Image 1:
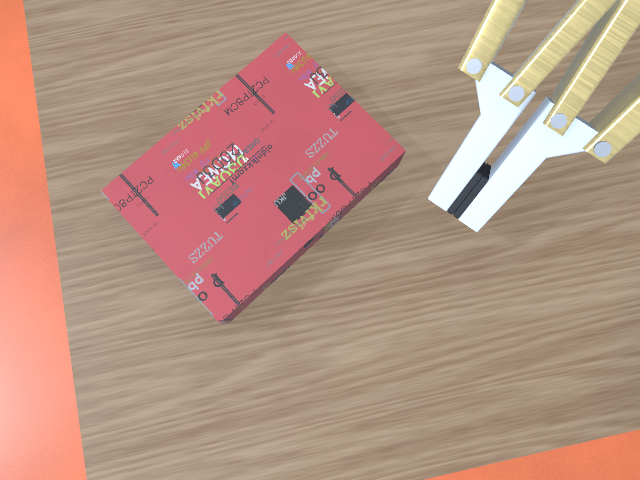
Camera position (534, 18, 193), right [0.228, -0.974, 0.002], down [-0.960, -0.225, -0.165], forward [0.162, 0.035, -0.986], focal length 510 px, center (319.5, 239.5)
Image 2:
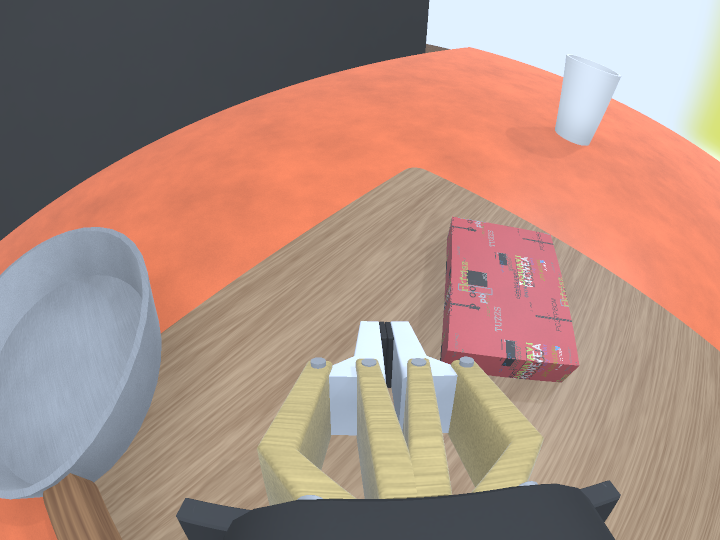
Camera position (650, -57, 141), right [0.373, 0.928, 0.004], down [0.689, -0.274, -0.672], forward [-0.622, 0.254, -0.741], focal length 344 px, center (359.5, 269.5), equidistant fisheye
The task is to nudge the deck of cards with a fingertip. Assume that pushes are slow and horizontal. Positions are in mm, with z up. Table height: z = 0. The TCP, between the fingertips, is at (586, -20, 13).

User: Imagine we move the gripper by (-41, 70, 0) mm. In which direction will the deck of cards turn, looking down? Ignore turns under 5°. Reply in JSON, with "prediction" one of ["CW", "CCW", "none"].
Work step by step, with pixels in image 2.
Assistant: The push goes from (383, 345) to (466, 243).
In image 2, it goes mostly up.
The center of mass is at (505, 292). Projected to the push's height, it's at (508, 287).
The push's line passes left of the center of mass.
Pushing up, left of the center of mass, turns it clockwise.
Answer: {"prediction": "CW"}

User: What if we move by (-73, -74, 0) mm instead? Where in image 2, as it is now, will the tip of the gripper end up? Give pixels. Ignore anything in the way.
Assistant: (198, 273)

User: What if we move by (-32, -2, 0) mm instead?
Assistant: (353, 292)

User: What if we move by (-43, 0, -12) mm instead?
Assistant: (348, 290)
